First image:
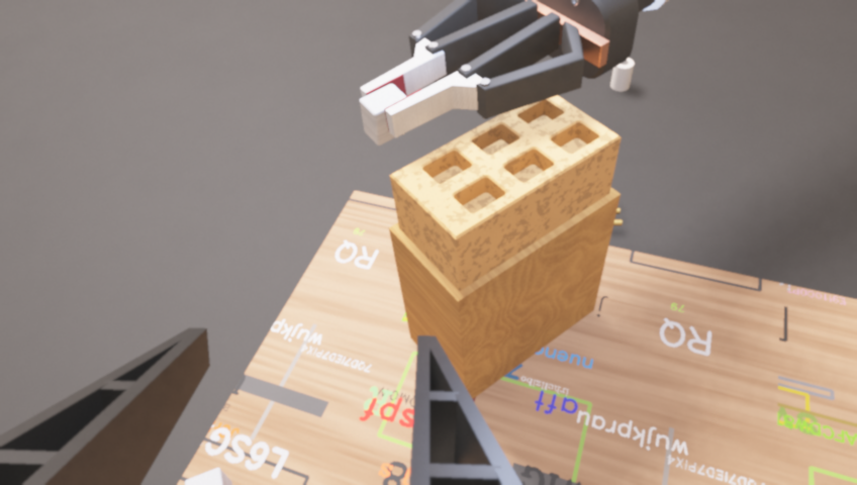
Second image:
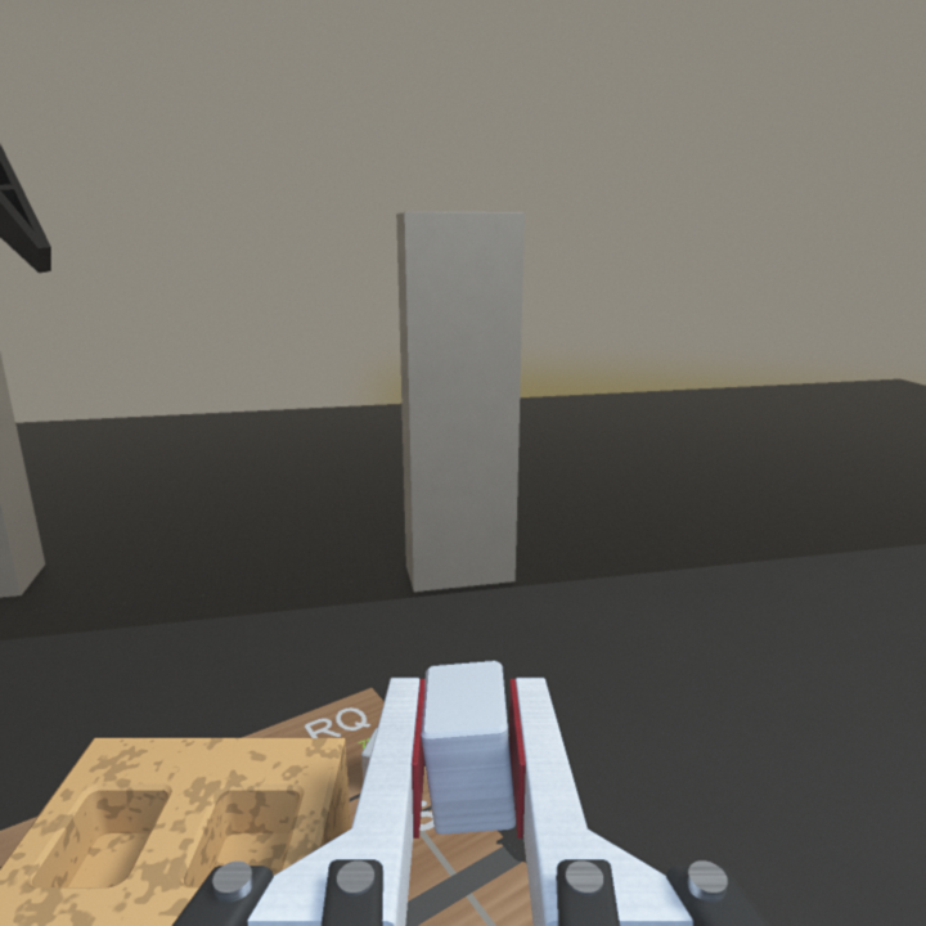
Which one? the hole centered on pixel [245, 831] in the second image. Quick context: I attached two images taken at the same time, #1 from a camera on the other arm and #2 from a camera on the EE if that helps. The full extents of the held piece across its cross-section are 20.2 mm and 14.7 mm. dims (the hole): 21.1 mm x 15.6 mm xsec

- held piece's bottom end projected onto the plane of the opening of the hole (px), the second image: (474, 794)
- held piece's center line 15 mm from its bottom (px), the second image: (467, 726)
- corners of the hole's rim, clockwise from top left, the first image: (420, 166), (454, 147), (473, 164), (439, 183)
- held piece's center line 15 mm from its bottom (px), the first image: (384, 109)
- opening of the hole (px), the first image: (447, 165)
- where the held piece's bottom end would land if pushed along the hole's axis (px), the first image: (387, 131)
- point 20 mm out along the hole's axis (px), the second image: (233, 739)
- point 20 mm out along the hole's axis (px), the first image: (444, 134)
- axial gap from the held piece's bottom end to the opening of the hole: 1 mm
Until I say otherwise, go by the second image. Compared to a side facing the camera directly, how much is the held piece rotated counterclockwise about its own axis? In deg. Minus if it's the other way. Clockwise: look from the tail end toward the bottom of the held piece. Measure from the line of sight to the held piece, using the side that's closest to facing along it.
-4
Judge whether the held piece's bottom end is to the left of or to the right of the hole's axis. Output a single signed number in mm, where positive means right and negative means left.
42
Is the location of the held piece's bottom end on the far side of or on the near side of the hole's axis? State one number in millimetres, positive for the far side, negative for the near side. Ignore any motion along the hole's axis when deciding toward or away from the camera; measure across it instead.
1
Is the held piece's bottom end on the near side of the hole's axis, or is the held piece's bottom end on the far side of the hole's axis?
far side
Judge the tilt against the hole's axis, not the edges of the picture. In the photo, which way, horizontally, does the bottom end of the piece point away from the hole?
Right
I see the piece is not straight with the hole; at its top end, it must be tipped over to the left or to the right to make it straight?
It must be tipped to the right.
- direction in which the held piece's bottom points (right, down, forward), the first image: [0.02, 0.58, 0.82]
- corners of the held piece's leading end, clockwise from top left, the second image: (441, 758), (506, 753), (512, 828), (438, 834)
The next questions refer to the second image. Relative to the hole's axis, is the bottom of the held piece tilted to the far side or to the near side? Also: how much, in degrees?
near side, 1 degree
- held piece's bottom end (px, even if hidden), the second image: (474, 791)
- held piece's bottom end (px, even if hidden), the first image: (387, 130)
